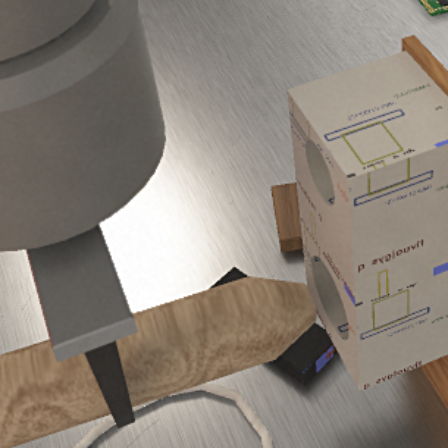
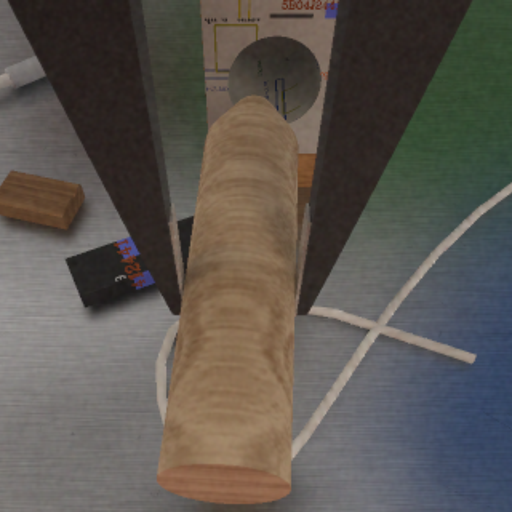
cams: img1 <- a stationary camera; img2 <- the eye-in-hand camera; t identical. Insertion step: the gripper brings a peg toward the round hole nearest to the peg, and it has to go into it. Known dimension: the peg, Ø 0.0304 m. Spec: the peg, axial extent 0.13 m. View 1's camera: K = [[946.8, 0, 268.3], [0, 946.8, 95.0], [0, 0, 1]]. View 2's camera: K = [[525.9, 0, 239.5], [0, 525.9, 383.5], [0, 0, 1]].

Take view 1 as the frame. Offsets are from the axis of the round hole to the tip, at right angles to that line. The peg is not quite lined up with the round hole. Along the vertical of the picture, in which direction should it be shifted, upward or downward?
Downward
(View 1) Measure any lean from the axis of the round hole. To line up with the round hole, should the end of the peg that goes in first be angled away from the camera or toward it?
away
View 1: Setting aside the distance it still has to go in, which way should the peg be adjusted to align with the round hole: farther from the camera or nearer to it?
Nearer
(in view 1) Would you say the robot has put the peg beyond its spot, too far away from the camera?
Yes
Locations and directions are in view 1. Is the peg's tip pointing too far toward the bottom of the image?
Yes
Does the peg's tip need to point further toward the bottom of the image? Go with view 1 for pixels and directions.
No
